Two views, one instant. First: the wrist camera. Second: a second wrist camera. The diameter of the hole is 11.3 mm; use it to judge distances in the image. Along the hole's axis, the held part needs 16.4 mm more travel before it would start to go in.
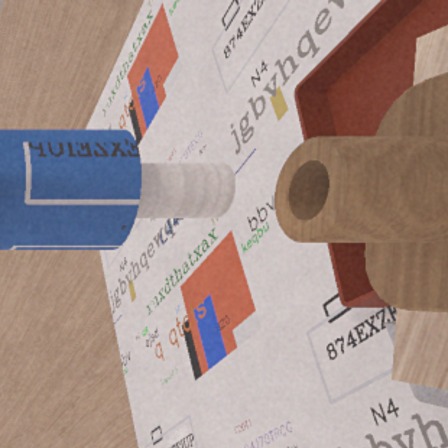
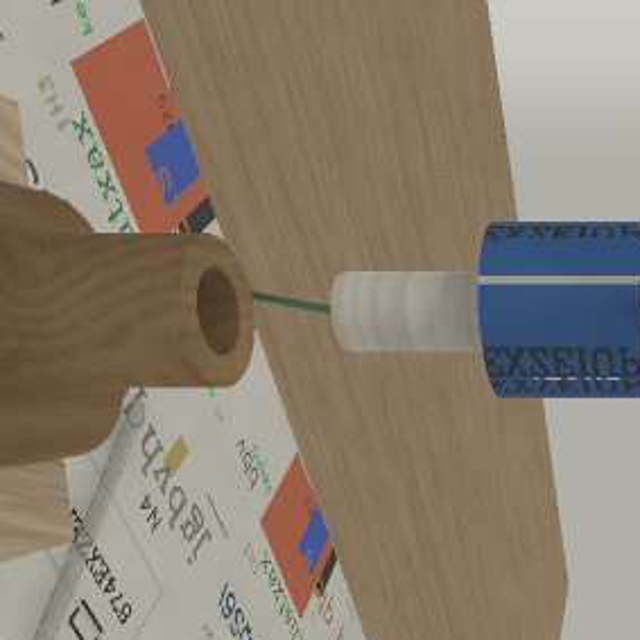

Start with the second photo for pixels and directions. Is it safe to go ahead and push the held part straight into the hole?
Yes. It's lined up and straight, so guide it straight in.
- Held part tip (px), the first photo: (220, 190)
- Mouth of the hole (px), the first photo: (306, 190)
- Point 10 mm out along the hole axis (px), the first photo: (254, 190)
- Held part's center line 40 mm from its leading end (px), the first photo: (11, 190)
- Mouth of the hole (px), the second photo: (220, 312)
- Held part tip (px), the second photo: (345, 312)
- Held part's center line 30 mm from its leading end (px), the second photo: (574, 312)
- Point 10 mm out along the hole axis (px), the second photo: (296, 312)
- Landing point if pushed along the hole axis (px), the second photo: (220, 312)
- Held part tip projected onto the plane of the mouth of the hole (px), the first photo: (306, 190)
